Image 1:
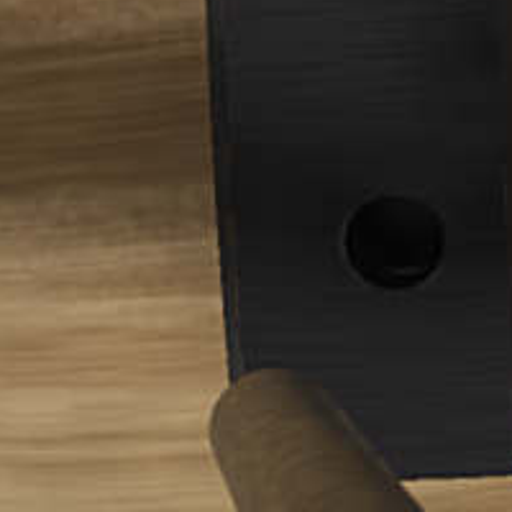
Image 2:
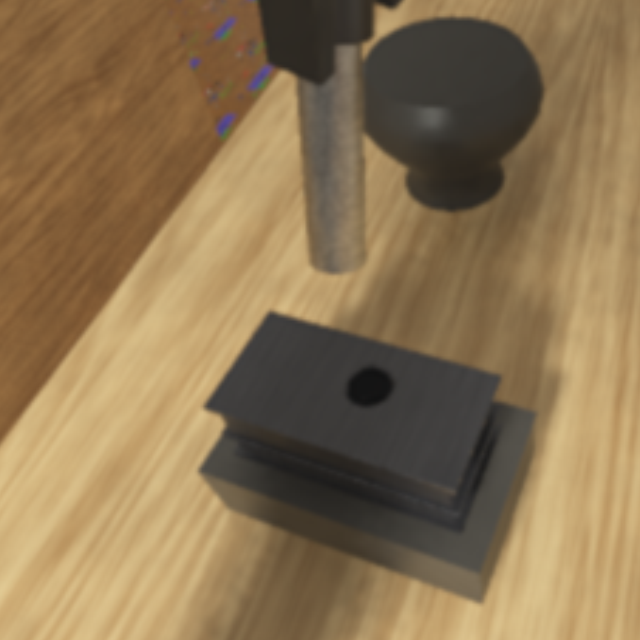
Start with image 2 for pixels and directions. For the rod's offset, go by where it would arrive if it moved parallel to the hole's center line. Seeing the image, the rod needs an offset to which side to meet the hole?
The left

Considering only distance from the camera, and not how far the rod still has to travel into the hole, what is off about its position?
It is too close to the camera

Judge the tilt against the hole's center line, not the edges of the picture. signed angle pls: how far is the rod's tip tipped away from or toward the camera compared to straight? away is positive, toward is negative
-15°

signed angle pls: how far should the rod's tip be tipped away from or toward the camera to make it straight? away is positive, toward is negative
+15°

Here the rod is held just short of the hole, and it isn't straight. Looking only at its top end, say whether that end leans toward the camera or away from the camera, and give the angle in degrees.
Away from the camera, 15°

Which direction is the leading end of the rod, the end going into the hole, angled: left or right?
left
